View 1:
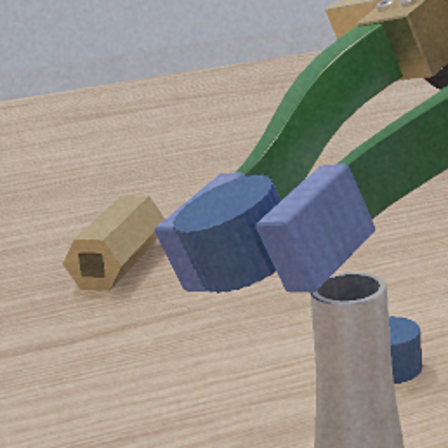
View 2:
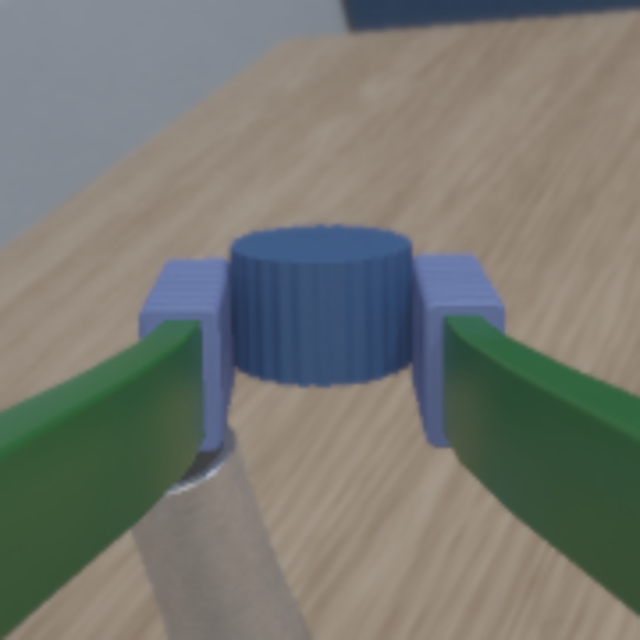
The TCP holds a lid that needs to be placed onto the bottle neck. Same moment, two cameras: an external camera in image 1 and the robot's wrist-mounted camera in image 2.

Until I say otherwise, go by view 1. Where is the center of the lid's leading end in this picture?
[250, 262]

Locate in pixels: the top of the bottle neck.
[348, 287]

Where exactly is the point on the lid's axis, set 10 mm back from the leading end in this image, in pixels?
[229, 218]

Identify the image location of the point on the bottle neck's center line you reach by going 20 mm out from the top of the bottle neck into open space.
[341, 187]

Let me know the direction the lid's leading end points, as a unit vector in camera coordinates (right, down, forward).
[0.38, 0.87, 0.31]

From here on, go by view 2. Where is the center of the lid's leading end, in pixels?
[322, 358]

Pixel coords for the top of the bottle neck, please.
[172, 453]

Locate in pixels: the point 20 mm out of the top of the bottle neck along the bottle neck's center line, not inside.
[118, 298]

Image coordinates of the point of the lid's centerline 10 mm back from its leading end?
[321, 272]

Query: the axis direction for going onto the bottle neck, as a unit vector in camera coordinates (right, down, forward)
[0.24, 0.89, 0.38]

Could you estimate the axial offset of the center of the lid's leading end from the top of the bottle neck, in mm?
4 mm

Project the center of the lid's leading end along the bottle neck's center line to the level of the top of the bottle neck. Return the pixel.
[330, 385]

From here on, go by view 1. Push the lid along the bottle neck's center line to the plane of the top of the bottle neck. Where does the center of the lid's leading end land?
[252, 280]

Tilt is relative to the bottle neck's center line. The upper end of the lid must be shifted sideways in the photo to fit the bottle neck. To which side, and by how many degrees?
Right, 18.6°

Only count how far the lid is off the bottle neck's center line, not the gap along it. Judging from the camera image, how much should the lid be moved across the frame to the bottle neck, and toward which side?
18 mm toward the right

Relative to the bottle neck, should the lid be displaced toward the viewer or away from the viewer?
Toward the viewer

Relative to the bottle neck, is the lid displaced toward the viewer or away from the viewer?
Away from the viewer

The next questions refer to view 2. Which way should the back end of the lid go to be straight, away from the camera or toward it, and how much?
Toward the camera, 10.9 degrees.

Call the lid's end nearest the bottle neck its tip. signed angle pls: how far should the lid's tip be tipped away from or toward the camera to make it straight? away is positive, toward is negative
+10.9°
